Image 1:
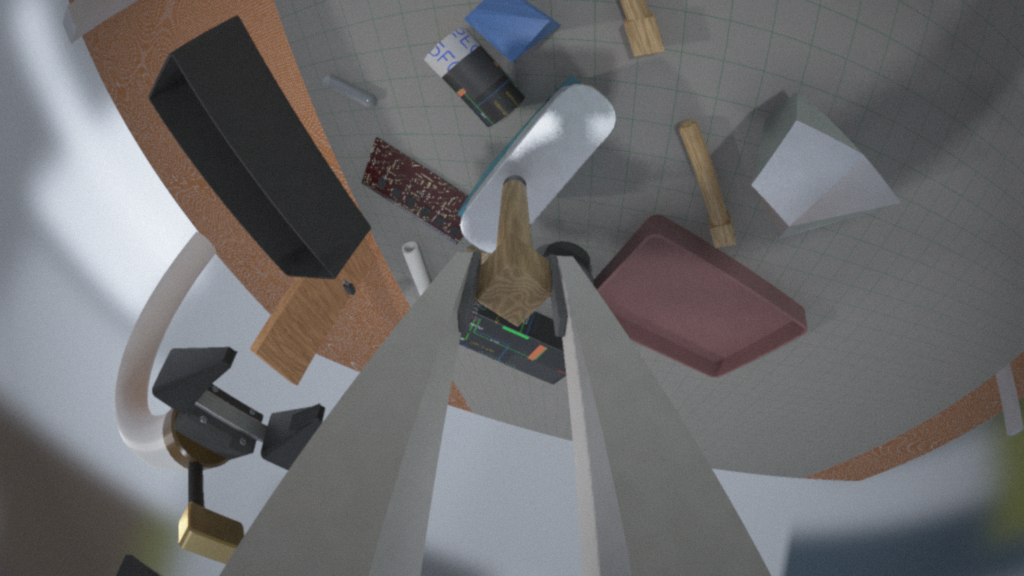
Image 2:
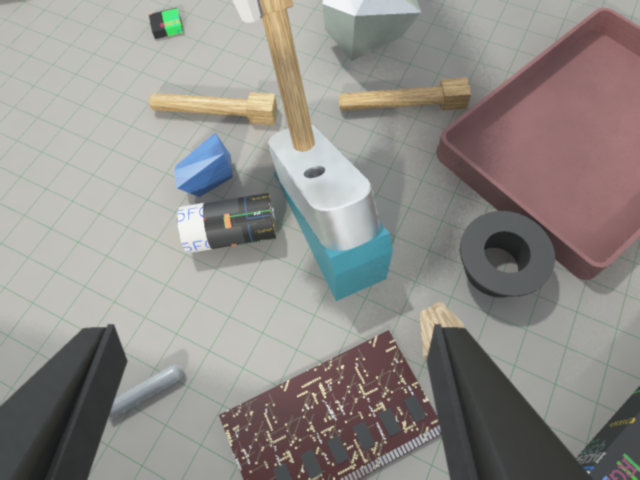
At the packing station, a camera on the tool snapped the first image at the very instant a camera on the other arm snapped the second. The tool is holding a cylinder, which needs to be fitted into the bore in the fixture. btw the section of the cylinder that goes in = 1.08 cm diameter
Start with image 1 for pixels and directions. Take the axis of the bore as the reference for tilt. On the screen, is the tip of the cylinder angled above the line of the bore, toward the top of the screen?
Yes
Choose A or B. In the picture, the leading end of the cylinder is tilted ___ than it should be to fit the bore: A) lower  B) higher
B
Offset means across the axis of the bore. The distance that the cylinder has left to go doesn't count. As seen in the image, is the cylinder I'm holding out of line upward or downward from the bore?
upward
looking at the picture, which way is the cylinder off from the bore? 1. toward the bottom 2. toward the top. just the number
2
